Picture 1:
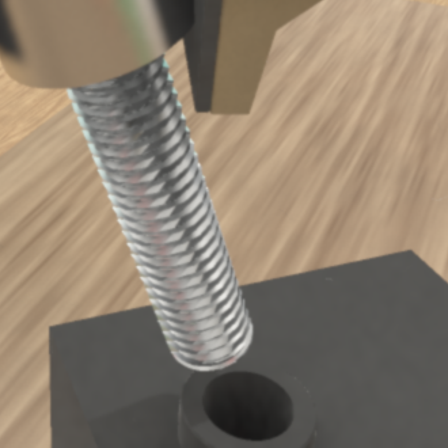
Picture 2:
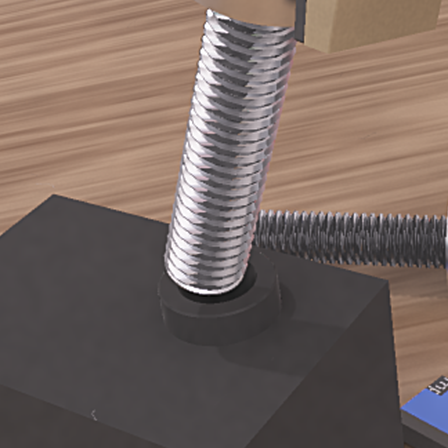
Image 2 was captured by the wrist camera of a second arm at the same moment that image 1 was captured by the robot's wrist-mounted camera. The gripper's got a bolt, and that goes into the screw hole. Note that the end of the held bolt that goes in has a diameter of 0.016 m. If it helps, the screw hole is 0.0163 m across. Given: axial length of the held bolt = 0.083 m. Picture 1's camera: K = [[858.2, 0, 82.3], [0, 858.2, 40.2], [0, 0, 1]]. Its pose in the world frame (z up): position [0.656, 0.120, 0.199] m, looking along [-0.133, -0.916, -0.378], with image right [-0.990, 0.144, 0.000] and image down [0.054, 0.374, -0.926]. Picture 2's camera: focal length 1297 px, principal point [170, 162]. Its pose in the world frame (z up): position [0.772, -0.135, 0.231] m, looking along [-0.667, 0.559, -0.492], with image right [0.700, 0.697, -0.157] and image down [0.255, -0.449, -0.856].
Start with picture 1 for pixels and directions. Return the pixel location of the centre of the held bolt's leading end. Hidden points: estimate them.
[211, 337]
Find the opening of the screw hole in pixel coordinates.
[247, 404]
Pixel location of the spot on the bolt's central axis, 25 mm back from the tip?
[175, 238]
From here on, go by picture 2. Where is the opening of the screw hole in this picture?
[217, 279]
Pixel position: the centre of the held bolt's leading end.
[204, 267]
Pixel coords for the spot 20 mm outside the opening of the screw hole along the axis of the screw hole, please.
[202, 196]
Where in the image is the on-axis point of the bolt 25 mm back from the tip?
[223, 170]
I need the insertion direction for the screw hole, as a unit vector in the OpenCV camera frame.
[0.16, 0.86, 0.49]
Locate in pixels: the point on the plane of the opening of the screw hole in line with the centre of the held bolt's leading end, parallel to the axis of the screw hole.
[211, 306]
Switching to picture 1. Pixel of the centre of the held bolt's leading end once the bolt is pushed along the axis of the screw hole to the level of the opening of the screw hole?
[208, 377]
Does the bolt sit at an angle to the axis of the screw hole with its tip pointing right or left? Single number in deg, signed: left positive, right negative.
-16
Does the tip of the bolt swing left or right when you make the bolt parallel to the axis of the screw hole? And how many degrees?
left, 16 degrees
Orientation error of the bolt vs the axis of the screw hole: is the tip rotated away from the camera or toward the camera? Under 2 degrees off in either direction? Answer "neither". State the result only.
away
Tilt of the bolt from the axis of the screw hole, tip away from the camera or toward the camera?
away
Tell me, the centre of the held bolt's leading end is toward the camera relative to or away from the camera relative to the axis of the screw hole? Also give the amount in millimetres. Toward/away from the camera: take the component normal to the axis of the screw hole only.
away, 5.0 mm
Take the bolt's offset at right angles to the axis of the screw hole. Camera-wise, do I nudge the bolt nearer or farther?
nearer
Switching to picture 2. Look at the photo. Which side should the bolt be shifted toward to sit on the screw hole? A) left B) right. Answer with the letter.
B
